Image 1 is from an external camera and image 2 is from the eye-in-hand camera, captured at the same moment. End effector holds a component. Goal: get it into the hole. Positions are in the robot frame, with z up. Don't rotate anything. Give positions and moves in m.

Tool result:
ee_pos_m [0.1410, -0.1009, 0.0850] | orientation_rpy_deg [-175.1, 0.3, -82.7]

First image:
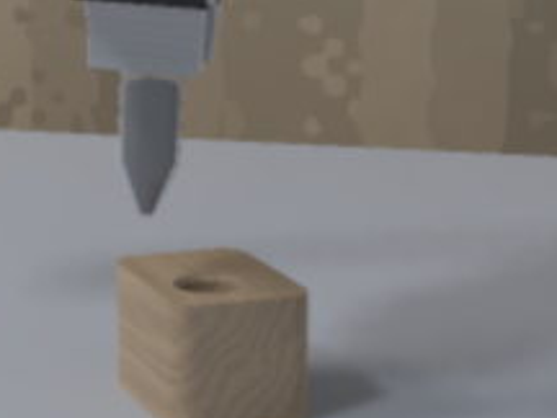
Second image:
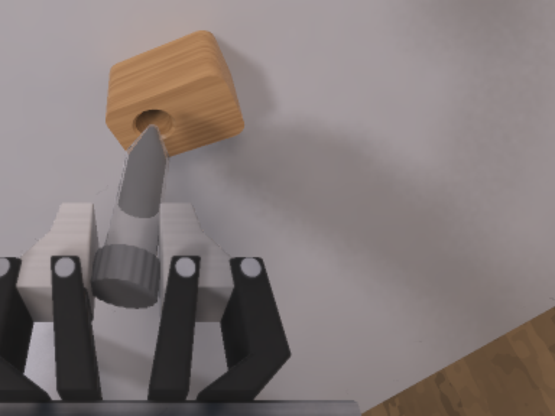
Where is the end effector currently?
[0.1410, -0.1009, 0.0850]

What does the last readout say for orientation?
[-175.1, 0.3, -82.7]

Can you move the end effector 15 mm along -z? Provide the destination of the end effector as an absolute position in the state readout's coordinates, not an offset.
[0.1410, -0.1009, 0.0700]

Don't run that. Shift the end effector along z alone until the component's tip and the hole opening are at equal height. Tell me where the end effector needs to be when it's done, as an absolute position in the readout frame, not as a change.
[0.1410, -0.1009, 0.0687]
